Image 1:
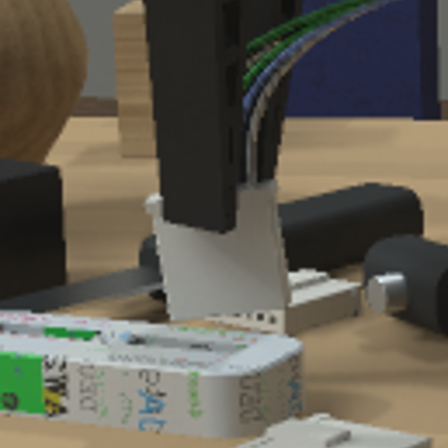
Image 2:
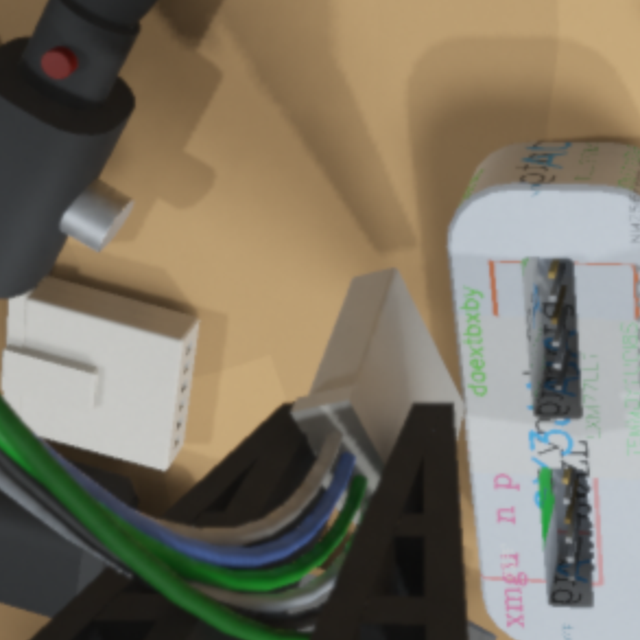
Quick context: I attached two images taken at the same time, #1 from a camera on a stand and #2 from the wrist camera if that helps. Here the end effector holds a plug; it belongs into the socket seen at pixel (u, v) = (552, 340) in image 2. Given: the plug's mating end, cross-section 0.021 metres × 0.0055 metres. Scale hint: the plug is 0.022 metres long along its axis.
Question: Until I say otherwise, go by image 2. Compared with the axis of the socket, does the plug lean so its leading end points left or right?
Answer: left
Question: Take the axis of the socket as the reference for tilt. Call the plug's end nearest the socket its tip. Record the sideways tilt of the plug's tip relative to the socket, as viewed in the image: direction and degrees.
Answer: Left, 5°
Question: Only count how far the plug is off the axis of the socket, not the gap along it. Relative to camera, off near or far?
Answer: Far
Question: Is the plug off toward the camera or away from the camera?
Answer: away from the camera
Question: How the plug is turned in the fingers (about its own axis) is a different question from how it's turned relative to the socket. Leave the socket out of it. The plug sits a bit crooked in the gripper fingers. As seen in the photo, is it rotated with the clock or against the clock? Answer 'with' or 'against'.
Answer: against
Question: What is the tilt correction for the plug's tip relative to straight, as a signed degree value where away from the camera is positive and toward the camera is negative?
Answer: +5°
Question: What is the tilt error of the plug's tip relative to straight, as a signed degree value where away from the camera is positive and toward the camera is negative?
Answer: -5°
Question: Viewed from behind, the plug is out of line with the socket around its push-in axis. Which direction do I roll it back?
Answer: Clockwise
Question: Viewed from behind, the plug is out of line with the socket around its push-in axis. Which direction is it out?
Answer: Counterclockwise
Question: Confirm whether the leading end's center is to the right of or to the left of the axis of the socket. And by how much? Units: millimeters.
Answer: 14.9 mm left
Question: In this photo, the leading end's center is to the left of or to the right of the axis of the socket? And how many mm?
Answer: 14.9 mm left
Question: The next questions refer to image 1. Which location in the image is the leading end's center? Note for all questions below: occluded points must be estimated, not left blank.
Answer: (231, 311)
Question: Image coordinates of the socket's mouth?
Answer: (186, 344)
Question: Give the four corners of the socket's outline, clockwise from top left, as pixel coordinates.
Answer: (122, 343), (140, 335), (251, 345), (235, 354)
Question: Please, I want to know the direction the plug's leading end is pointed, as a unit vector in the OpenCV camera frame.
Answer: [0.17, 0.97, 0.16]
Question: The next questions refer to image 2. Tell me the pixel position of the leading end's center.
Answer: (410, 343)
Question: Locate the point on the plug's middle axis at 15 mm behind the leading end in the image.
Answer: (381, 440)
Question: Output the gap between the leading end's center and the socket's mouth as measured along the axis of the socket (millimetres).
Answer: 1.9
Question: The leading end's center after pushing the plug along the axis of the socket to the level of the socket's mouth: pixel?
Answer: (414, 333)
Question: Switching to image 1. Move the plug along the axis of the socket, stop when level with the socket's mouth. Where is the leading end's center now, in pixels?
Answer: (232, 322)
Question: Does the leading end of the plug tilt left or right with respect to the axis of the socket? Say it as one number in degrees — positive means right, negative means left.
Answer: 7
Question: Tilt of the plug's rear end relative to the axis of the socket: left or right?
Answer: left
